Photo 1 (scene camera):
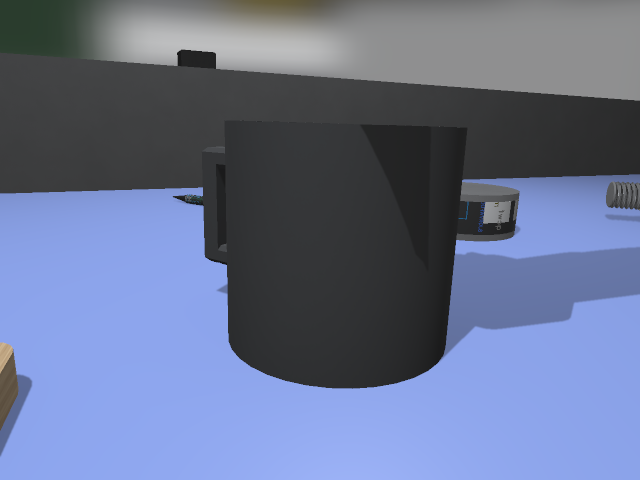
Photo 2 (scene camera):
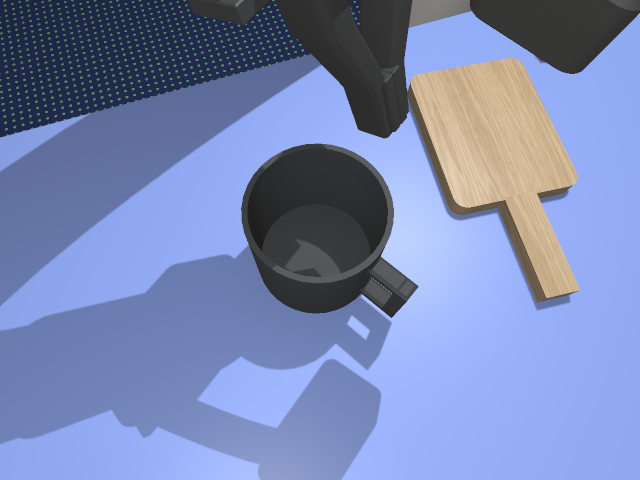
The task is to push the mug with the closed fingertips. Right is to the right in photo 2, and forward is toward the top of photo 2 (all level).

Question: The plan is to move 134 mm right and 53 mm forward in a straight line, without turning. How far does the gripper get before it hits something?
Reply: All the way
